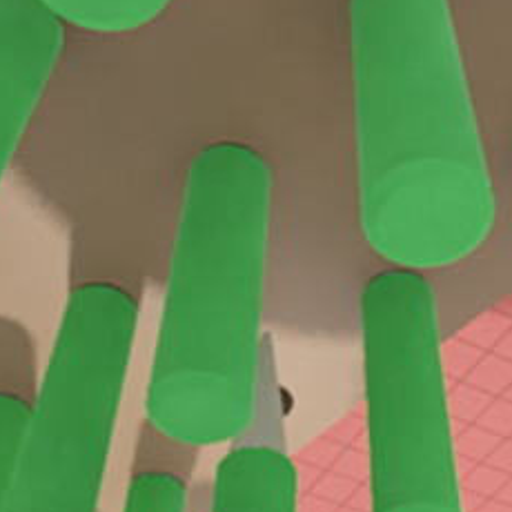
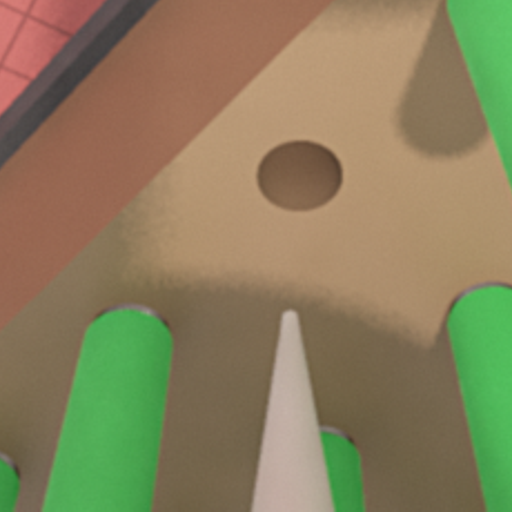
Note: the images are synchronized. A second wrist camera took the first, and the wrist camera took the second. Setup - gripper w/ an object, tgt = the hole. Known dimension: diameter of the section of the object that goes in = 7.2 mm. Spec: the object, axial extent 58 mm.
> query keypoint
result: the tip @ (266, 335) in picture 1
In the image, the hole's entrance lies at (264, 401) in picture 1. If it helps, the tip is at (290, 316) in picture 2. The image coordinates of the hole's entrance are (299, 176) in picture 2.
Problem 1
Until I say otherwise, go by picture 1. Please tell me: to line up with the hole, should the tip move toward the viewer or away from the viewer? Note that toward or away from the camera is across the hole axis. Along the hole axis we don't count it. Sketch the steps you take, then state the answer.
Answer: Picture 1: tip at (266, 335), hole at (264, 401)
Picture 2: tip at (290, 316), hole at (299, 176)
Let g be the gap along the axis, d the offset away from picture 1's camera, and s the offset to the right in picture 1
s ≈ -0.3 mm
In picture 1 it looks -8.5 mm out along the axis: 0.73 g + 0.68 d = -8.5
In picture 2 it looks 13.1 mm out along the axis: 0.63 g - 0.77 d - 0.09 s = 13.1
Solving: g = 2.4 mm, d = -15.0 mm
Answer: away
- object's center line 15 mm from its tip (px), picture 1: (260, 423)
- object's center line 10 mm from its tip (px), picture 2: (291, 408)
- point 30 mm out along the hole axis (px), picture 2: (309, 485)
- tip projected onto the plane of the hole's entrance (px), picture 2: (289, 297)
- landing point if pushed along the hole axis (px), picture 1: (266, 322)
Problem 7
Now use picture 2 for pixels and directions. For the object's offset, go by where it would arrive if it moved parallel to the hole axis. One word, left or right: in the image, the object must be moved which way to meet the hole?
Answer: right
